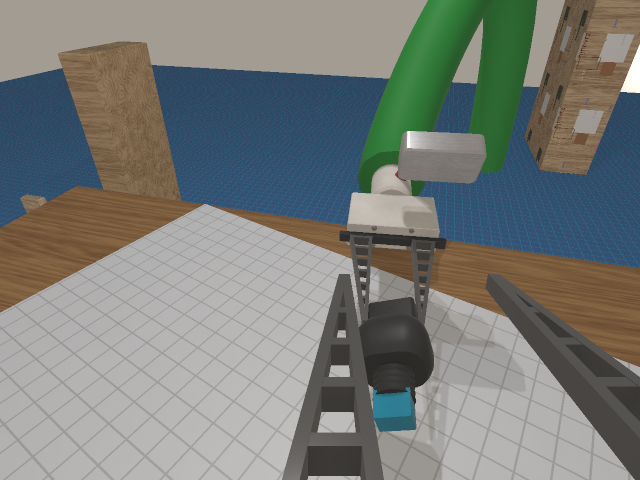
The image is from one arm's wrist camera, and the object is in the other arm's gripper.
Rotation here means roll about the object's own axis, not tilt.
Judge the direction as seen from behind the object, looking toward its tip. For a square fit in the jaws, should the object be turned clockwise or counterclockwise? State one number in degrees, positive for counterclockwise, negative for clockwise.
19

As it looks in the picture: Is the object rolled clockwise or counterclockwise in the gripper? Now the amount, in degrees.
Counterclockwise, 19°
